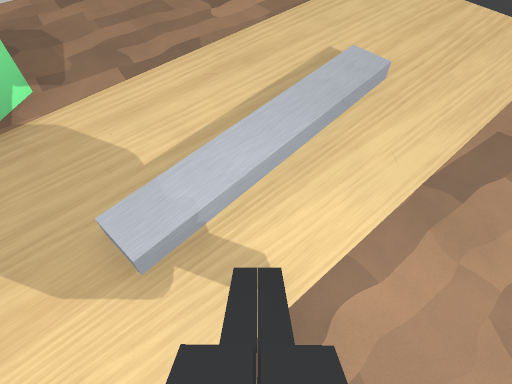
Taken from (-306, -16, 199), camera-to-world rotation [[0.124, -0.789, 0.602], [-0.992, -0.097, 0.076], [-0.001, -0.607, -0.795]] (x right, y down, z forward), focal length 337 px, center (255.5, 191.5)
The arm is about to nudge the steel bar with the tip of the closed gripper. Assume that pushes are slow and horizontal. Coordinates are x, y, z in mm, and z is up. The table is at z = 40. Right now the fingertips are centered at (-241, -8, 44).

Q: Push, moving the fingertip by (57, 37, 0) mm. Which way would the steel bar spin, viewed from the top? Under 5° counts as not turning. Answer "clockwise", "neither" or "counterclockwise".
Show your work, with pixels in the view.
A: The push goes from (257, 278) to (207, 180).
In the view, it goes mostly up.
The center of mass is at (272, 133).
The push's line passes left of the center of mass.
Pushing up, left of the center of mass, turns it clockwise.
Answer: clockwise
